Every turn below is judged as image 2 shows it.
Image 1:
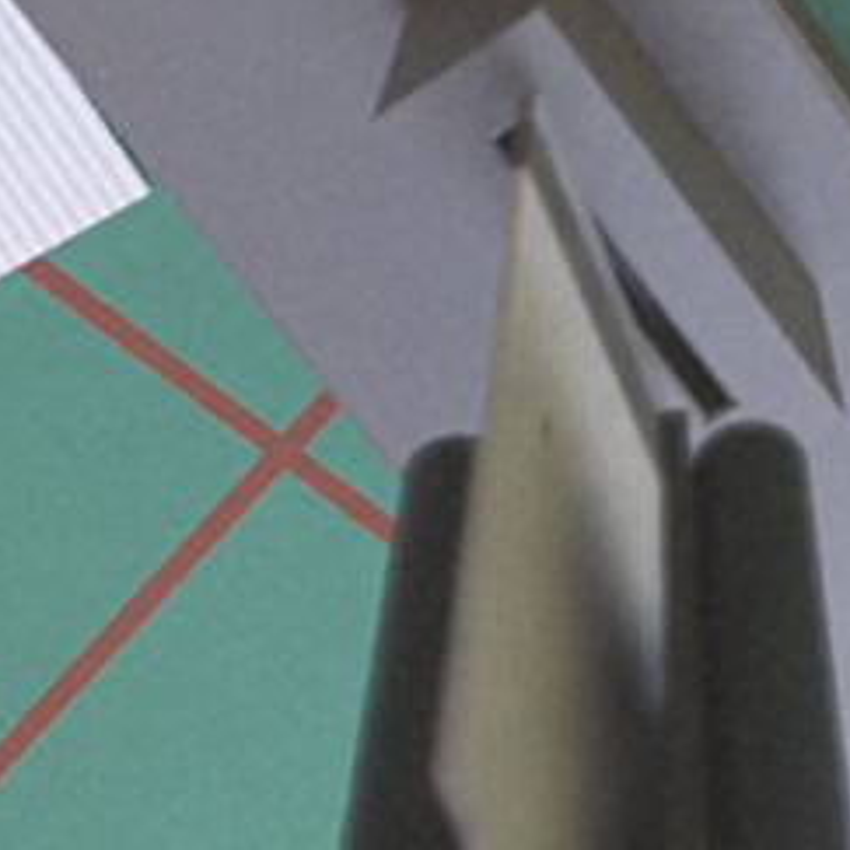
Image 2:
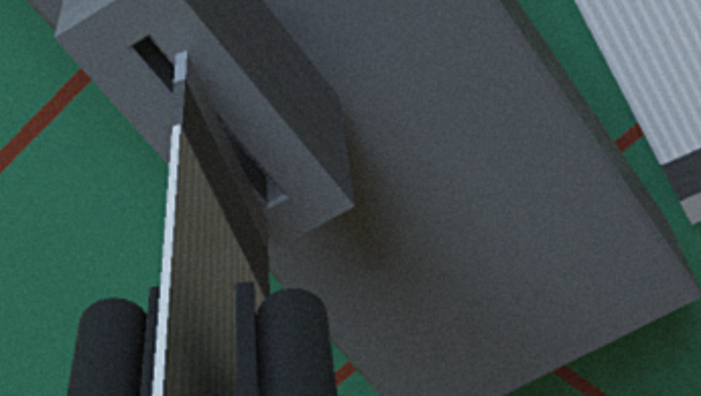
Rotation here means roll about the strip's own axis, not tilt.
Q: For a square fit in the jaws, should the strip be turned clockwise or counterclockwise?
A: clockwise

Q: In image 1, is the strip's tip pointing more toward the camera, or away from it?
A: away

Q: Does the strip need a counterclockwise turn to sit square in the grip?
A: no
